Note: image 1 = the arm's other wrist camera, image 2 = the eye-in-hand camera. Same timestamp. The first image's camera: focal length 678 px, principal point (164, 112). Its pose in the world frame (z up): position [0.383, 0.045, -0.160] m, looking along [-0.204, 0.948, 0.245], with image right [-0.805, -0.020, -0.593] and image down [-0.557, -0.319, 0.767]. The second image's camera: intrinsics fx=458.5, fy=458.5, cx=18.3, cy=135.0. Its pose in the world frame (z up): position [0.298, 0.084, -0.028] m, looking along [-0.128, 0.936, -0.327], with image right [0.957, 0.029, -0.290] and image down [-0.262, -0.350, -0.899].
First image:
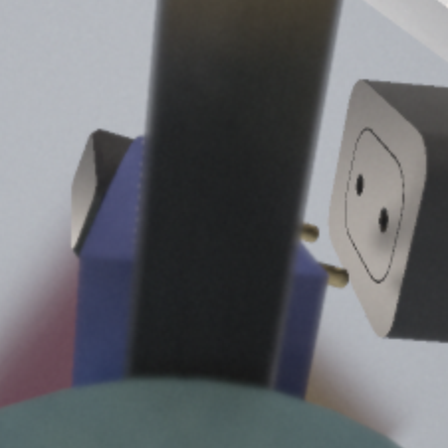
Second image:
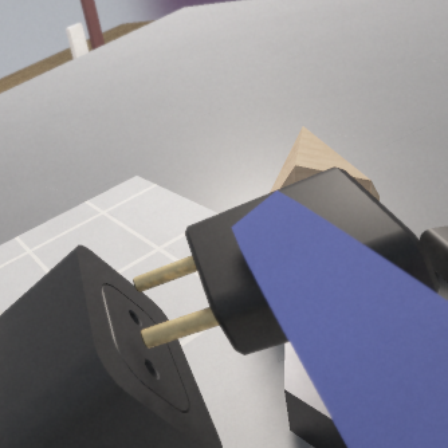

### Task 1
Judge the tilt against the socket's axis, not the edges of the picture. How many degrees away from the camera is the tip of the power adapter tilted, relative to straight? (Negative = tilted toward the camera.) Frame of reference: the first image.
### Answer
14°

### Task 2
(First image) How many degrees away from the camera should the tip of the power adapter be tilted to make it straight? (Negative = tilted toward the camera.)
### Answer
-14°

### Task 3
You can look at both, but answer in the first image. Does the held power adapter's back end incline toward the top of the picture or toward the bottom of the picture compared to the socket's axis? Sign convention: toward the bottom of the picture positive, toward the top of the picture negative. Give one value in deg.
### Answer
-10

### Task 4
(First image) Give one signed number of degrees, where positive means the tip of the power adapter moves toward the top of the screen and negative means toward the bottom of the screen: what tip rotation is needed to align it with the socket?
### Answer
10

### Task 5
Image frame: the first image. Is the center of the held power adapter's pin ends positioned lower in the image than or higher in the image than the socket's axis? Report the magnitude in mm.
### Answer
13.3 mm lower

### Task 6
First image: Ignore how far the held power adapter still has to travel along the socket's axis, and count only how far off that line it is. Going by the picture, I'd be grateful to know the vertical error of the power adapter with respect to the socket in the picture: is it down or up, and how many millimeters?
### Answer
Down, 13.3 mm
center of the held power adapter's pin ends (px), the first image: (329, 255)
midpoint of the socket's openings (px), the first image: (370, 201)
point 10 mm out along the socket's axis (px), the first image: (328, 197)
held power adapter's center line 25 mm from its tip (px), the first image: (232, 228)
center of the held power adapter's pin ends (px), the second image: (139, 310)
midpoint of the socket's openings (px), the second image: (143, 341)
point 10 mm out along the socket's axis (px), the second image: (169, 321)
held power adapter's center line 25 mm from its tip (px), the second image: (231, 277)
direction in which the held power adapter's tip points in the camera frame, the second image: [-0.84, 0.45, 0.32]
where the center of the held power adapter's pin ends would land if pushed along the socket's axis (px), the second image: (115, 329)
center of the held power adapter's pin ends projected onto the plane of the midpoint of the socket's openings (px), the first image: (366, 258)
